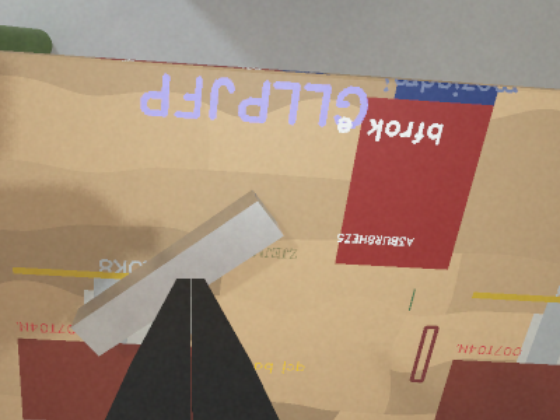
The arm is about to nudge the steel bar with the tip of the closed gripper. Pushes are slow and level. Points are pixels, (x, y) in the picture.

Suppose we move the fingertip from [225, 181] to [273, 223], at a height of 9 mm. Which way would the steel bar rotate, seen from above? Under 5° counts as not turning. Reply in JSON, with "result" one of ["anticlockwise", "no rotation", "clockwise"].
{"result": "clockwise"}
